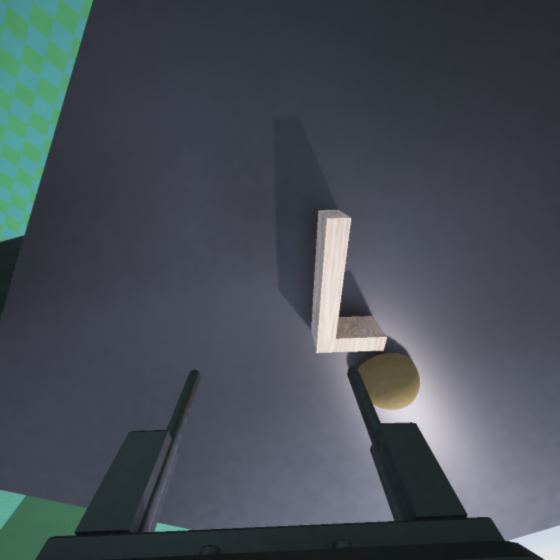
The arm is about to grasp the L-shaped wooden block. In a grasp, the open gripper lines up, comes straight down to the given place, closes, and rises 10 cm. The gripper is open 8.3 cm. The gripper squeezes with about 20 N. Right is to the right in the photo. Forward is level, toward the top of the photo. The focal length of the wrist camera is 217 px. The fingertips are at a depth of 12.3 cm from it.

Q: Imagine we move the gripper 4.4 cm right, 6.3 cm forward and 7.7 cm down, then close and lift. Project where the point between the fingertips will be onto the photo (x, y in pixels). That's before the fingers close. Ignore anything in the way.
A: (330, 226)

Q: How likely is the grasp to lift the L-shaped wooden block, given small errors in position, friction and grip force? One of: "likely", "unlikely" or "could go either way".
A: likely

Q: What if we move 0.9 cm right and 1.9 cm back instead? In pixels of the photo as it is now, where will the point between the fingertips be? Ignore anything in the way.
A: (289, 393)

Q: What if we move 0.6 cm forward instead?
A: (274, 364)

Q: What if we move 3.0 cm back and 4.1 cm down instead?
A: (274, 355)

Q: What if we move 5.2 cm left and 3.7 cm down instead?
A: (201, 330)

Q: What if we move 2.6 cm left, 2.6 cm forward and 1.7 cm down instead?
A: (228, 317)

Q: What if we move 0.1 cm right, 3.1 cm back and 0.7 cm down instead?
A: (276, 396)

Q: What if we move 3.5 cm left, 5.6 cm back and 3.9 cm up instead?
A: (210, 511)

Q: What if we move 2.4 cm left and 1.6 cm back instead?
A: (234, 391)
